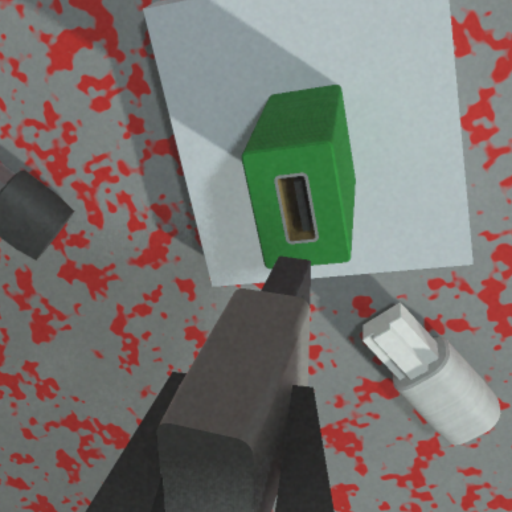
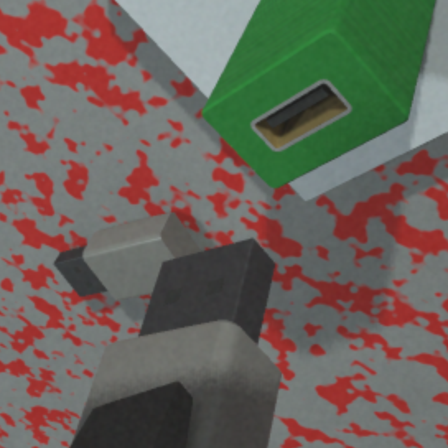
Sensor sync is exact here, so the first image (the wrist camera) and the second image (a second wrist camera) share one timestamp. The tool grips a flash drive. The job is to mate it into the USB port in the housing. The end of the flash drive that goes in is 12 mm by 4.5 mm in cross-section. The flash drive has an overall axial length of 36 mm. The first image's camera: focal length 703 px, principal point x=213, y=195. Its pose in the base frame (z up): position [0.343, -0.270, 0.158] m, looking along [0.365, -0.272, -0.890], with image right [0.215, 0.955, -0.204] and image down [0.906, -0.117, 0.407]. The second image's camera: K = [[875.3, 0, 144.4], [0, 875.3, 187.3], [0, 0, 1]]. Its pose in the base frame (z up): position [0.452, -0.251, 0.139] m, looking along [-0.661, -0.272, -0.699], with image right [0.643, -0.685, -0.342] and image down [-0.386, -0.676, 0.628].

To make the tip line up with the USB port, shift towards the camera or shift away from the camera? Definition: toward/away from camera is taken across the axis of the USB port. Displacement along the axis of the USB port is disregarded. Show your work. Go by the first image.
The first image: tip at x=294, y=295, USB port at x=296, y=209
The second image: tip at x=217, y=261, USB port at x=299, y=116
Let g be the gap along the axis, d the offset away from the first image's camera, and s the offset to the right in the first image
s ≈ 2.3 mm
In the first image it looks 11.6 mm out along the axis: 0.44 g + 0.9 d - 0.02 s = 11.6
In the second image it looks 17.2 mm out along the axis: 0.61 g - 0.47 d - 0.64 s = 17.2
Solving: g = 29.5 mm, d = -1.5 mm
Final answer: Away
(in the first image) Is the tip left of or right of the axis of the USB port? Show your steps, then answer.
Tip at x=294, y=295, USB port at x=296, y=209
Gap along the axis ≈ 29.7 mm
Pushed straight in, it lands at x=311, y=204
Its miss has a component of 13.5 px right
Scale that way ≈ 5.77 px/mm
Offset = 13.5 / 5.77 = 2.3 mm
Final answer: Right
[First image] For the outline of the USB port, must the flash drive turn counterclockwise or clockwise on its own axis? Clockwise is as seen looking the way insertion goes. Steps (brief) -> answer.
Across its tip, its midline runs from x=278, y=292 to x=310, y=297
Matched to the USB port, that would run from x=278, y=295 to x=310, y=295
So it's rolled about 11° clockwise
Final answer: Counterclockwise
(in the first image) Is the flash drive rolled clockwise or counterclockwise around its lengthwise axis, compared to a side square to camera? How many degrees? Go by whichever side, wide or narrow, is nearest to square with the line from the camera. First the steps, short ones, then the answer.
Across its tip, its midline runs from x=278, y=292 to x=310, y=297
Square to the camera, that would run from x=279, y=288 to x=309, y=302
So it's rolled about 19° counterclockwise
Final answer: Counterclockwise, 19°
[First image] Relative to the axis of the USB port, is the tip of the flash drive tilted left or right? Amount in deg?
Right, 7°
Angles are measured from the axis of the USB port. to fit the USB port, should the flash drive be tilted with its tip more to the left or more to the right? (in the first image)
left
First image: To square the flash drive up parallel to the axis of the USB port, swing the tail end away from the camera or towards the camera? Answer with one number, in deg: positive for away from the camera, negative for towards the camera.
-2
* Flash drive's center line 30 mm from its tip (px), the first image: x=225, y=452
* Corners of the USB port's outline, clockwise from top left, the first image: x=276, y=178, x=304, y=175, x=316, y=238, x=289, y=241
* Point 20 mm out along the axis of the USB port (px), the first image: x=283, y=265
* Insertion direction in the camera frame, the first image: [0.20, -0.41, 0.89]
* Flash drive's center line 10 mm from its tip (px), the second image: x=196, y=339
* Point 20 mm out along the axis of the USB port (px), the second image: x=261, y=217
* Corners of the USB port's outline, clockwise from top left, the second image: x=253, y=124, x=324, y=81, x=349, y=108, x=276, y=149
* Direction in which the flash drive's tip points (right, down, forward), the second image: [0.26, -0.72, 0.65]
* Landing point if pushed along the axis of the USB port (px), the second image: x=282, y=104
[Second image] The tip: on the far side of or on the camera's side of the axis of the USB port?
Camera's side
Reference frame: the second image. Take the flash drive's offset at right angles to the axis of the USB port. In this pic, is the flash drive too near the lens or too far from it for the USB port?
Too near
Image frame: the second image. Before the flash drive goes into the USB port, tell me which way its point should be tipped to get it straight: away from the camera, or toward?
Away
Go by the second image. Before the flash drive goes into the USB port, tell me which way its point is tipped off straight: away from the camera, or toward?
Toward
